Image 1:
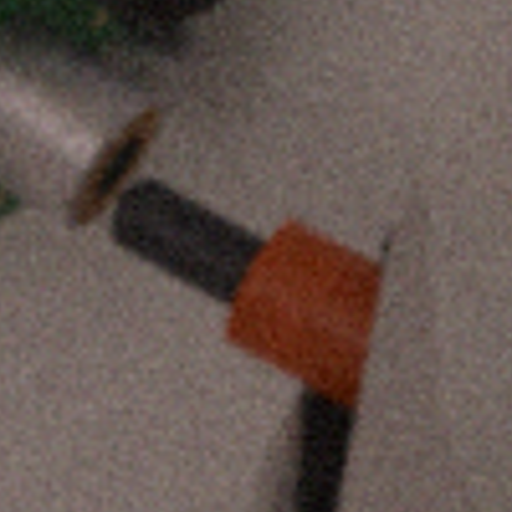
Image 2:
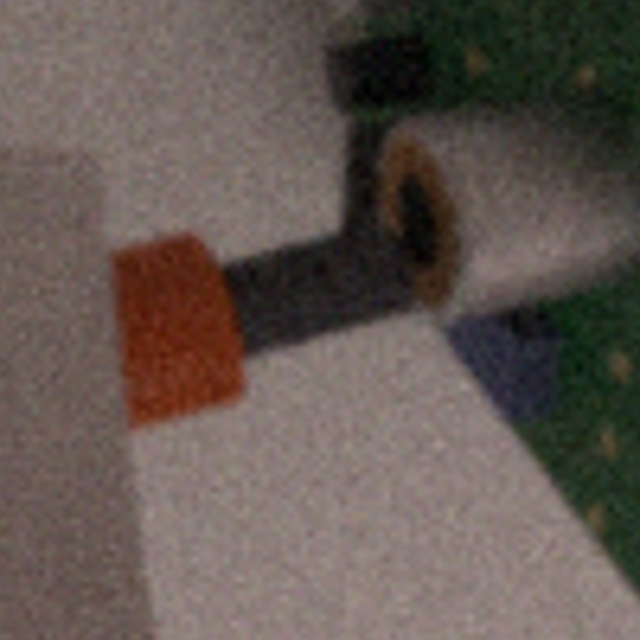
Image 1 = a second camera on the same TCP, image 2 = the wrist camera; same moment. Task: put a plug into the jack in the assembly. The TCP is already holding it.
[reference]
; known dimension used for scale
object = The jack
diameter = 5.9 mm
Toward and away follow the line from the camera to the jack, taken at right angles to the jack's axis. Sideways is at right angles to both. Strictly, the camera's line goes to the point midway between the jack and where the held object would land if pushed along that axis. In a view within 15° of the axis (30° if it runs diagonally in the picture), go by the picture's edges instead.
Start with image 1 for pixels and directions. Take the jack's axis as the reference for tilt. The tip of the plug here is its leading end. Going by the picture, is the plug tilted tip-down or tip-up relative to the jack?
tip-down
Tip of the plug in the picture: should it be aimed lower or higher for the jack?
higher
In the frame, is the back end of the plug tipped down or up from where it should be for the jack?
up
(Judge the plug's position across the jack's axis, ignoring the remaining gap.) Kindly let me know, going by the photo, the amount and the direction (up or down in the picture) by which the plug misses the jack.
Down, 2.1 mm
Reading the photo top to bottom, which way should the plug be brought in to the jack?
Toward the top
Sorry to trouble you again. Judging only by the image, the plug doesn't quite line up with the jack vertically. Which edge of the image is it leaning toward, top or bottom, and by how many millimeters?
Bottom, 2.1 mm
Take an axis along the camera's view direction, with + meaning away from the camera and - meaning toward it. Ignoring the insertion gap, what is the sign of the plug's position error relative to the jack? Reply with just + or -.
-
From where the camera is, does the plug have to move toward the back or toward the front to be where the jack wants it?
back
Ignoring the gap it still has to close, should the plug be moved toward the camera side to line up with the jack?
No
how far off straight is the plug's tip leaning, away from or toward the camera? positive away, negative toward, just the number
+2.7°
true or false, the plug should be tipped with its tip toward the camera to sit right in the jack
true
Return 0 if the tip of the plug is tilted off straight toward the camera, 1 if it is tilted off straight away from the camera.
1
